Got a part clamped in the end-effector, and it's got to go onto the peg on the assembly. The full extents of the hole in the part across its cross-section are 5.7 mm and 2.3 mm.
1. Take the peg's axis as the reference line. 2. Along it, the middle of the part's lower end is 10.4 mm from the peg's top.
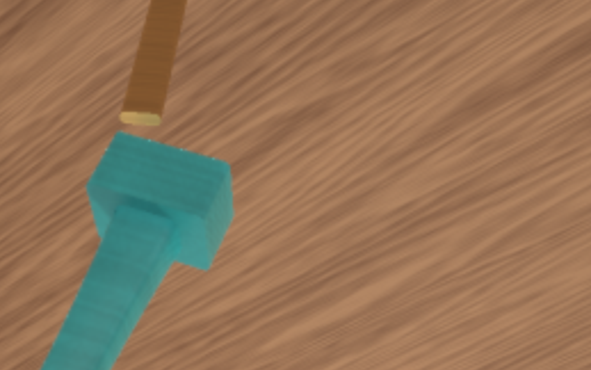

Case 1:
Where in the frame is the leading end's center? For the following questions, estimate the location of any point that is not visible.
(177, 174)
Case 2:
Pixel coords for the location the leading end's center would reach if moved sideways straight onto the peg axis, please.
(128, 168)
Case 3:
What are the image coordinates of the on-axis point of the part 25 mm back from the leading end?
(88, 344)
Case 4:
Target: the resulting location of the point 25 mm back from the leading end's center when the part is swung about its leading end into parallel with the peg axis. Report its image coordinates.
(149, 322)
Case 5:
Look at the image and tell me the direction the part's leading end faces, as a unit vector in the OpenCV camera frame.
[0.32, -0.80, 0.50]
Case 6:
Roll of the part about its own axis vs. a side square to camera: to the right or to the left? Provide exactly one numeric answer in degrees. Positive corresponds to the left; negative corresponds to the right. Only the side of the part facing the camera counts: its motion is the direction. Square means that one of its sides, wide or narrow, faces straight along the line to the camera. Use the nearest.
21.1
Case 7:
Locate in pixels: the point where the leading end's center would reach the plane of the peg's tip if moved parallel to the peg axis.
(186, 124)
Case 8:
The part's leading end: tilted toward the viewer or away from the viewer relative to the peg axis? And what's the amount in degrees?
Toward, 17.4 degrees
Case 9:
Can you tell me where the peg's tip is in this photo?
(140, 118)
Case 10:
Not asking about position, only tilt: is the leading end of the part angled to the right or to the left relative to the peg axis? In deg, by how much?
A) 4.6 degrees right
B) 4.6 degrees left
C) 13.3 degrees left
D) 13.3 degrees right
D
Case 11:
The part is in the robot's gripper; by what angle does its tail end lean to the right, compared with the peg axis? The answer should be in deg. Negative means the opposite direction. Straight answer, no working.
-13.3
